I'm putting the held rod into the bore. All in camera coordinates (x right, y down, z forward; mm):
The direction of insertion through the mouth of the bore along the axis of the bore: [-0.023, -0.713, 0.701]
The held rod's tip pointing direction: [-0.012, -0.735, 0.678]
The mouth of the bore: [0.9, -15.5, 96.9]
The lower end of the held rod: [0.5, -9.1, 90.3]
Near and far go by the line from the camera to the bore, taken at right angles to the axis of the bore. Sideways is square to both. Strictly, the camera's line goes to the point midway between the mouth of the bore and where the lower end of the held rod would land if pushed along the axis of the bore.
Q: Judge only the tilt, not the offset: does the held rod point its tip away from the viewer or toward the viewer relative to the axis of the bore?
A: toward
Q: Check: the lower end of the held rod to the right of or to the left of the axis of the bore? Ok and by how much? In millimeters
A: 0.6 mm left
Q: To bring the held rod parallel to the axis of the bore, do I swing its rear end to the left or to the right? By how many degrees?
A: 0.7° right
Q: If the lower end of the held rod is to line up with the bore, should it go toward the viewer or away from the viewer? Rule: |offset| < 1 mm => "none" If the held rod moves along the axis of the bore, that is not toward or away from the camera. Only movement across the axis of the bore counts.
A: none
